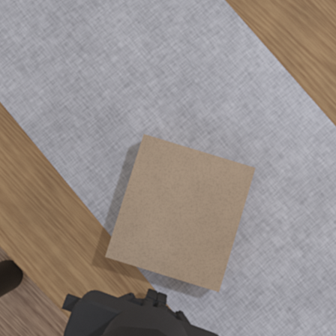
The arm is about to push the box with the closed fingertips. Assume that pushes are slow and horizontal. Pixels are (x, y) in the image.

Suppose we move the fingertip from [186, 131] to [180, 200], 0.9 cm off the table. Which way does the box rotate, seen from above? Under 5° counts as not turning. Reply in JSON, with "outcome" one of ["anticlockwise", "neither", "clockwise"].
{"outcome": "neither"}
